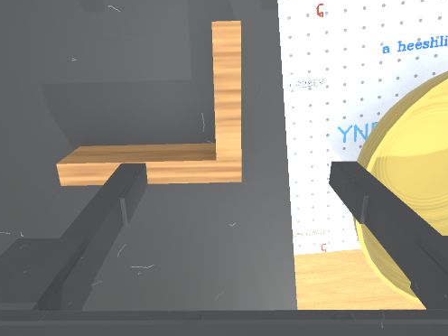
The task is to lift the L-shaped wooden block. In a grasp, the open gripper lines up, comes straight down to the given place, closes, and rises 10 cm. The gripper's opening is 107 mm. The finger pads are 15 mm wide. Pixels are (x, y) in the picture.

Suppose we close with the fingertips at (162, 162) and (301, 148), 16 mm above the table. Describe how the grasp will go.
A finger hits the L-shaped wooden block on the way in.
